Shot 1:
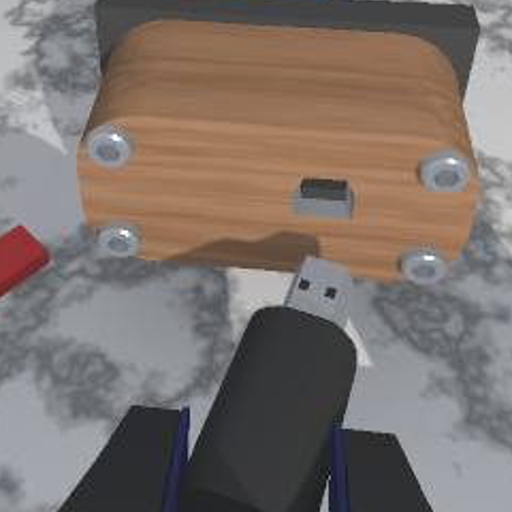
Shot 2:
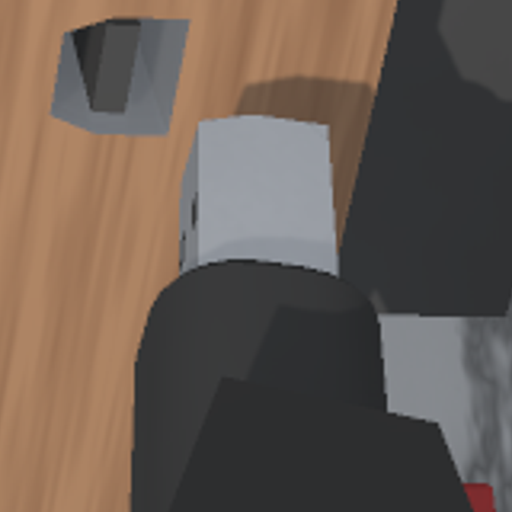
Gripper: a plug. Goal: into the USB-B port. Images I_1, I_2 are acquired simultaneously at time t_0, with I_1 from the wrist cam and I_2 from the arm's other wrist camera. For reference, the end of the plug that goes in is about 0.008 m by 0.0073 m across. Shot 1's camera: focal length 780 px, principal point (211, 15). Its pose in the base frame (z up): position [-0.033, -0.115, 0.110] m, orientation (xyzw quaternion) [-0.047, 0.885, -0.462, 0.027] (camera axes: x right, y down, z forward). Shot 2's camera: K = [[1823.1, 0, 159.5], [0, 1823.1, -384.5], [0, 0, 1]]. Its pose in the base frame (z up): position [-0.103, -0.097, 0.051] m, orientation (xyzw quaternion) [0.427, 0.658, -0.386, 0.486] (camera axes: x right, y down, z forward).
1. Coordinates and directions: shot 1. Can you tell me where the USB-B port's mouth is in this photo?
(323, 198)

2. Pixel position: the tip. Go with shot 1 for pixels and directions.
(325, 280)

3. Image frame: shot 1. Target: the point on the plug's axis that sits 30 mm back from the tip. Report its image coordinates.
(257, 475)

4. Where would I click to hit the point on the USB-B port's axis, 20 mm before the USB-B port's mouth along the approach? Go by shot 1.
(325, 324)

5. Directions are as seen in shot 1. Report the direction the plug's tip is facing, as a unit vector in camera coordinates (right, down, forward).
[0.36, -0.39, 0.85]

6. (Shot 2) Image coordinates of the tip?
(250, 159)

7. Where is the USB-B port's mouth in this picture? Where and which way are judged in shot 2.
(118, 76)

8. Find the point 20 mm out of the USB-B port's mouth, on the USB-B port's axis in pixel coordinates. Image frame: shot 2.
(181, 295)

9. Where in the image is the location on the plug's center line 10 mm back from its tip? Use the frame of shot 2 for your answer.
(254, 306)

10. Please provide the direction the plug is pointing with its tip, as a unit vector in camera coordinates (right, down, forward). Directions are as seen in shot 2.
[0.02, -0.55, 0.84]

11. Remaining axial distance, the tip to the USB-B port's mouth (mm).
8.9 mm

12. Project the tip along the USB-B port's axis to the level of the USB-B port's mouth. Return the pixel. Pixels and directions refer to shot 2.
(217, 72)

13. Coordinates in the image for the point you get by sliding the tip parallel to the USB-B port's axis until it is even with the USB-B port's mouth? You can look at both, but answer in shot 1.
(324, 228)

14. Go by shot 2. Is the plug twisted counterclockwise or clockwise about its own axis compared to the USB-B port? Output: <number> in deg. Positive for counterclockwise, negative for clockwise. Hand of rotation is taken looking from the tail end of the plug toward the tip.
0

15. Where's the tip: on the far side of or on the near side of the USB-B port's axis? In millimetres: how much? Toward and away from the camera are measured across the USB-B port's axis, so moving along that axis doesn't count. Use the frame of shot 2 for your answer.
far side, 2.2 mm

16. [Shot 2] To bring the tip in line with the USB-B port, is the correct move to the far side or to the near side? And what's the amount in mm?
near side, 2.2 mm

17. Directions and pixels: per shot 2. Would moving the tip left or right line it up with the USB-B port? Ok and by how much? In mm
left, 6.0 mm

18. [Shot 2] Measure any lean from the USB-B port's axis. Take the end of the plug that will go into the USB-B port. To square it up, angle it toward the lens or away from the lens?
Away from the lens
